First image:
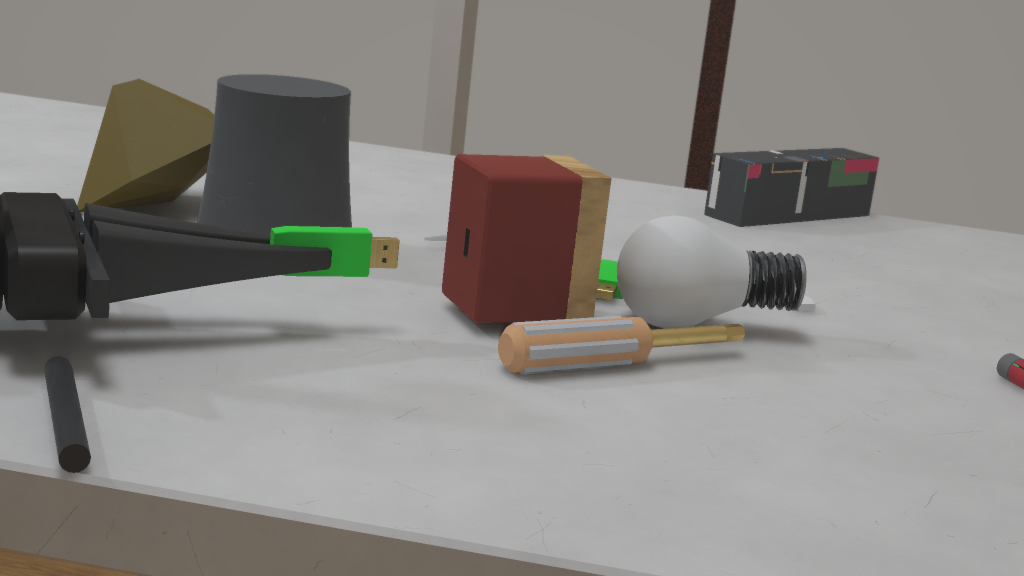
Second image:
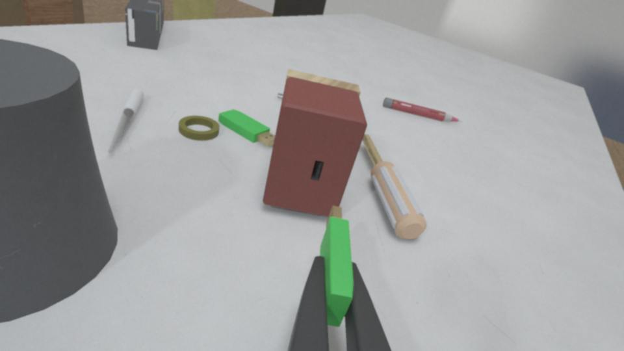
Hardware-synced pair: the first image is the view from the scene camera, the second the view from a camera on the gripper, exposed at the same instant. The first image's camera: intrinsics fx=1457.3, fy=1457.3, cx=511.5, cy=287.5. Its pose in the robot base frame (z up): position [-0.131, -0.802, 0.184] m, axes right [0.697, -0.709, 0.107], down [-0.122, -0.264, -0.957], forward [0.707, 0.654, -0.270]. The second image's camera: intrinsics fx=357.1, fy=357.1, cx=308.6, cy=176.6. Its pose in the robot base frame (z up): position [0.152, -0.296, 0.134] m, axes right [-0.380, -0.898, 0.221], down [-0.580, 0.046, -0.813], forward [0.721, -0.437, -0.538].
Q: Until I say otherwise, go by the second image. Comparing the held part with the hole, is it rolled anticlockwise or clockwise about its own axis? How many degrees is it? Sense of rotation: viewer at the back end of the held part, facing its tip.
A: 0 degrees

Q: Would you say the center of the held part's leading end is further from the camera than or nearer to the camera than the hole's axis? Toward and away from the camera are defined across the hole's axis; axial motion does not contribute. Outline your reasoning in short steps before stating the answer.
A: The second image: tip at [333, 216], hole at [317, 170]
The first image: tip at [397, 252], hole at [466, 243]
Let g be the gap along the axis, d the offset away from the second image's camera, and s the offset to the right in the second image
s ≈ 7.3 mm
In the second image it looks 21.1 mm out along the axis: 0.53 g + 0.84 d - 0.03 s = 21.1
In the first image it looks 28.3 mm out along the axis: 0.93 g - 0.01 d - 0.36 s = 28.3
Solving: g = 33.3 mm, d = 4.4 mm
Final answer: Further

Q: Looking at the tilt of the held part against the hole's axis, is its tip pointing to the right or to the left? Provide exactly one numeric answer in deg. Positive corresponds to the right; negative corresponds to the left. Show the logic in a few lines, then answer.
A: Tip at [333, 216]
50 mm back along its center line: [335, 307]
If it were straight, that would be at [340, 308]
The difference has a component of 4.9 px to the left
At about 2.9 px/mm, that's 4.9 / 2.9 = 1.7 mm
Its back end leans asin(1.7 / 50) = 2° that way, so its tip points to the right
Final answer: 2

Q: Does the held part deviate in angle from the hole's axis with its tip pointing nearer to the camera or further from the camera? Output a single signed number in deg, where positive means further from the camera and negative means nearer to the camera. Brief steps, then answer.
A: Tip at [333, 216]
50 mm back along its center line: [335, 307]
If it were straight, that would be at [340, 308]
The difference has a component of 1.2 px nearer to the camera
At about 1.83 px/mm, that's 1.2 / 1.83 = 0.7 mm
Its back end leans asin(0.7 / 50) = 1° that way, so its tip points further from the camera
Final answer: 1

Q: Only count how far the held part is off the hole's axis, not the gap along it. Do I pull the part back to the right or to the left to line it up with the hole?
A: left

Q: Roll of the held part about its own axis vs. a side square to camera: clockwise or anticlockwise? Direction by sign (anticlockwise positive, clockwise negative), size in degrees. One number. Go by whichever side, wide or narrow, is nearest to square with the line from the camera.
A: -16
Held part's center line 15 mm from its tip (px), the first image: [361, 252]
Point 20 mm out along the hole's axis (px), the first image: [421, 242]
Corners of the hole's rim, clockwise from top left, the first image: [466, 227], [470, 230], [467, 258], [463, 255]
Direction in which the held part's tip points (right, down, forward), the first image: [0.94, 0.01, 0.35]
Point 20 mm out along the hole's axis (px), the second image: [317, 192]
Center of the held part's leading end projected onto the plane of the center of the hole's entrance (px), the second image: [330, 176]
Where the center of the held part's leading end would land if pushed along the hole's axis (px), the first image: [472, 253]
